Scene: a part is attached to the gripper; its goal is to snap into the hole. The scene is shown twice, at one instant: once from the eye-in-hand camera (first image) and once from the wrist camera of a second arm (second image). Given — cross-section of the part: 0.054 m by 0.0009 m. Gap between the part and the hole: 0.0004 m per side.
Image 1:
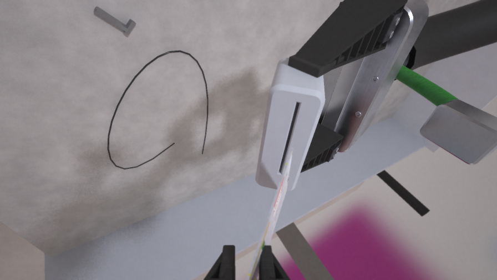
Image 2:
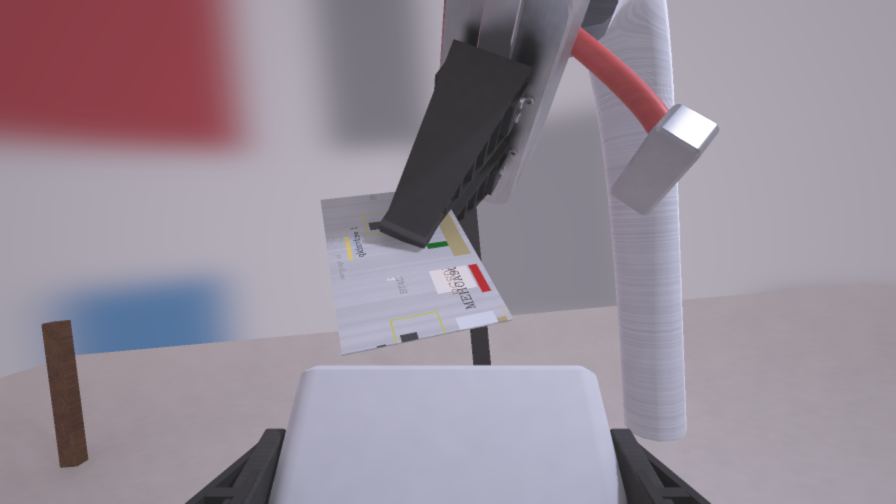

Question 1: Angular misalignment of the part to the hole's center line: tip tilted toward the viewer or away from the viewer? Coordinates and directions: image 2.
Toward
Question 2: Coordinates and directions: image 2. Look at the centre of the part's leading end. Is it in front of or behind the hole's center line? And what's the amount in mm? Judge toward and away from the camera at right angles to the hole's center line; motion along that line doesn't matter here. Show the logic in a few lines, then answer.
Image 2: tip at (432,336), hole at (467,382)
Image 1: tip at (288,172), hole at (287,143)
Let g be the gap along the axis, d the offset away from image 2's camera, and s the offset to the right in image 2
s ≈ -10.3 mm
In image 2 it looks 13.4 mm out along the axis: 0.92 g - 0.4 d - 0.02 s = 13.4
In image 1 it looks 2.7 mm across the axis (right is positive): -0.99 d + 0.1 s = 2.7
Solving: g = 12.7 mm, d = -3.8 mm
Answer: 3.8 mm in front
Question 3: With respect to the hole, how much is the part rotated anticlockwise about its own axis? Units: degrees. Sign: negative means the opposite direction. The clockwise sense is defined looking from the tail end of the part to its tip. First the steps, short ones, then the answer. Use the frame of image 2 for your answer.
Across its tip, its midline runs from (346,354) to (509,320)
Matched to the hole, that would run from (347,358) to (510,316)
So it's rolled about 5° anticlockwise
Answer: 5
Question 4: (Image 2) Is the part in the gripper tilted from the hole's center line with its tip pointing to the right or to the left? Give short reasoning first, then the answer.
Tip at (432,336)
50 mm back along its center line: (398,240)
If it were straight, that would be at (435,221)
The difference has a component of 38.4 px to the left
At about 2.57 px/mm, that's 38.4 / 2.57 = 14.9 mm
Its tail end leans asin(14.9 / 50) = 17° that way, so its tip points to the right
Answer: Right
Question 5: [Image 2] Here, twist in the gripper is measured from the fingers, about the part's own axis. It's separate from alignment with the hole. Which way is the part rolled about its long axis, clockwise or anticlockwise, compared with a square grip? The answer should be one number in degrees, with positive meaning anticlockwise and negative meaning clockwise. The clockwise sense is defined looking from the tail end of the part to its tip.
5
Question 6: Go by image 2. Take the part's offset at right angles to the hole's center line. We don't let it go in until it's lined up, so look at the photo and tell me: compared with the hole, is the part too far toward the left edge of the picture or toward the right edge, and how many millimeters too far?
Toward the left edge, 10.3 mm
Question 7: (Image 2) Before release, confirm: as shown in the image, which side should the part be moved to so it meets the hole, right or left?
Right
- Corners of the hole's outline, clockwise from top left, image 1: (296,104), (299,104), (280,173), (278,172)
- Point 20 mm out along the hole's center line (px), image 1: (284,168)
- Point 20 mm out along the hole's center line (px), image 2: (465,322)
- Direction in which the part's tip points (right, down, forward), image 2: [0.30, 0.61, -0.73]
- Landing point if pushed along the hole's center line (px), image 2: (431,376)
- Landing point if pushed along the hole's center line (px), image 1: (290,157)
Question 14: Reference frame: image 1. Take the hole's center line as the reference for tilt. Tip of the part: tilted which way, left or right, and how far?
11° to the right
